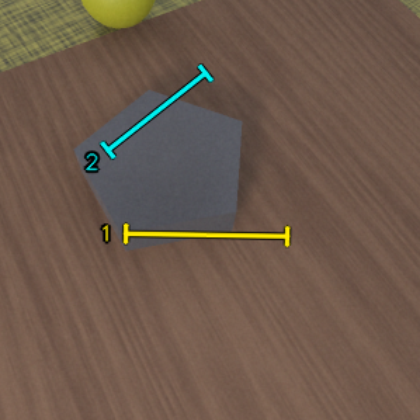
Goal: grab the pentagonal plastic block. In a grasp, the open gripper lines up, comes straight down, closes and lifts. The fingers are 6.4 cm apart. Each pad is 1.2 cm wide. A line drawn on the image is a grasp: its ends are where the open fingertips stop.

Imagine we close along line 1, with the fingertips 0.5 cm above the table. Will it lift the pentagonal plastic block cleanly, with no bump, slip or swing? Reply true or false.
false
